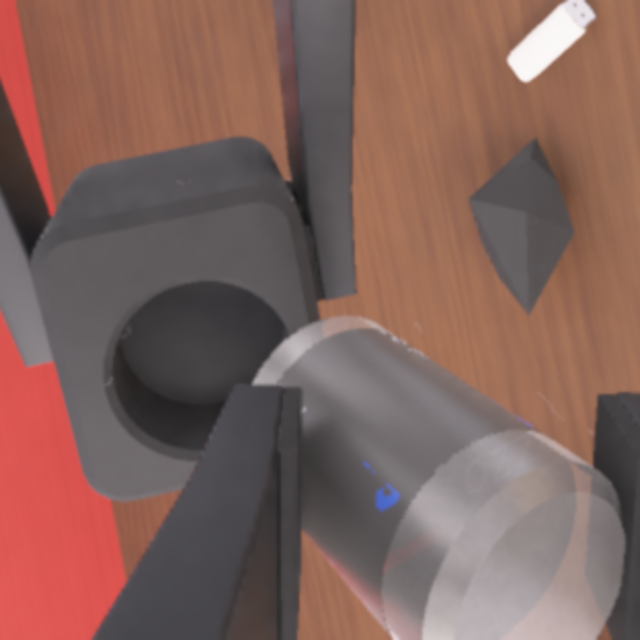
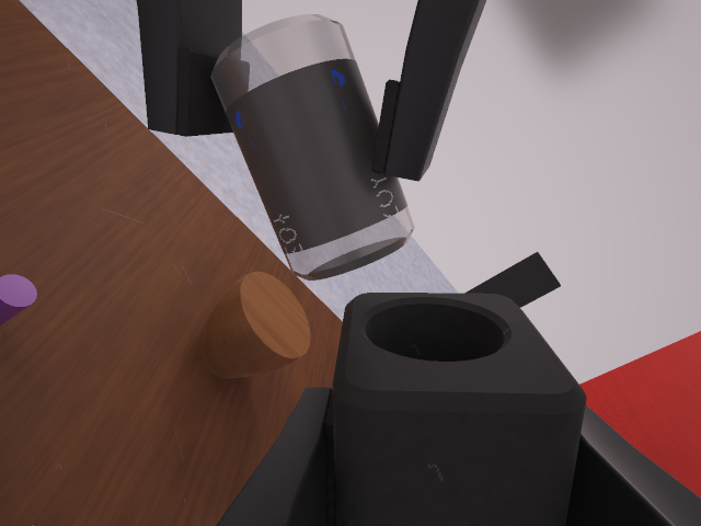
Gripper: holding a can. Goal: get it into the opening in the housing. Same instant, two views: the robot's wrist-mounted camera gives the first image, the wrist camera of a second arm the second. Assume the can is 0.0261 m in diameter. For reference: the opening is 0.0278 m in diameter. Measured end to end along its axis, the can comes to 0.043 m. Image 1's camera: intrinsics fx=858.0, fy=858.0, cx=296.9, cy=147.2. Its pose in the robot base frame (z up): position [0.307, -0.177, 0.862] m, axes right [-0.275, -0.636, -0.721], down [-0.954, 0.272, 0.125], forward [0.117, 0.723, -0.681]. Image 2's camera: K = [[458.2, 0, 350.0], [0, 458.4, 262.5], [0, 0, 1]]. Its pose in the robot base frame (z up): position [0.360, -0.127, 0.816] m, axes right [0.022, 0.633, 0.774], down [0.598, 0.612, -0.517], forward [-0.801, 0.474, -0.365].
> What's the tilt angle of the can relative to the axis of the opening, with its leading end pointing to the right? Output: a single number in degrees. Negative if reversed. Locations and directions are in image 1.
-21
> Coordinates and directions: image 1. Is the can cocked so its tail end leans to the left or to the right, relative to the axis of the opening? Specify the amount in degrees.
Right, 21°
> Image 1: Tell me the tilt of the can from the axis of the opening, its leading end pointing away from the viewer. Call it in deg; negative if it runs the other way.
-5
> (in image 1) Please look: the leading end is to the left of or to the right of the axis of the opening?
Right
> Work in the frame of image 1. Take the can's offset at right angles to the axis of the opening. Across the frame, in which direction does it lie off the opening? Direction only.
right
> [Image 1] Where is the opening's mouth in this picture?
(204, 370)
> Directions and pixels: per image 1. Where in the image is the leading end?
(320, 400)
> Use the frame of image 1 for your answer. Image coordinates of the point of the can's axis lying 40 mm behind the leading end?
(525, 582)
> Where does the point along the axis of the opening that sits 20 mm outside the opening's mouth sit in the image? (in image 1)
(208, 439)
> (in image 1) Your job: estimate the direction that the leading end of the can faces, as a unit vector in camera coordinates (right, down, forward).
[-0.48, -0.20, 0.86]
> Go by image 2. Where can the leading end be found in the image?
(356, 257)
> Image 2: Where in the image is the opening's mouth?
(433, 324)
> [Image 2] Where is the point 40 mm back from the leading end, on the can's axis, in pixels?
(279, 59)
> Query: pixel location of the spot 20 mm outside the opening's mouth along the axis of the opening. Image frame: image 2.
(438, 228)
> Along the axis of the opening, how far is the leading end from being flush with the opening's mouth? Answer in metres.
0.0135 m
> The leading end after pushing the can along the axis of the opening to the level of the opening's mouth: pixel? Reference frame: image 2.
(356, 319)
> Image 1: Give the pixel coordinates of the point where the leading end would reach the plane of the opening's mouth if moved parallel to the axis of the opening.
(307, 358)
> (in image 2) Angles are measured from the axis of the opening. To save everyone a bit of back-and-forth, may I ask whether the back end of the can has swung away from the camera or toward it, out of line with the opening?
Away
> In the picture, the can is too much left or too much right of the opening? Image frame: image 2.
Too much left
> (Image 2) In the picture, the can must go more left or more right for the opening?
More right
